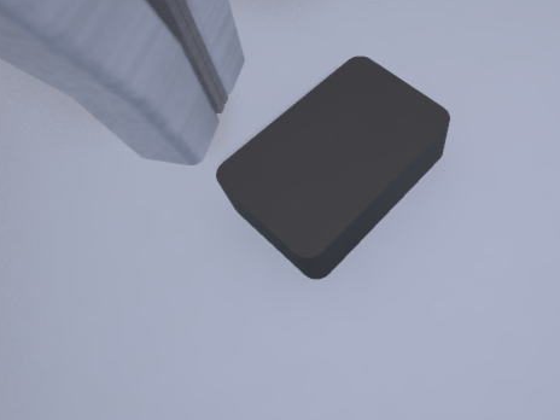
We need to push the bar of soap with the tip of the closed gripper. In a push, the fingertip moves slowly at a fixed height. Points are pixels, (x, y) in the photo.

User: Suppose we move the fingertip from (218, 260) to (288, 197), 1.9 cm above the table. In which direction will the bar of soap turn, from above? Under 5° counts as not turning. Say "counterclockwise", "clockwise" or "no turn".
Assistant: no turn
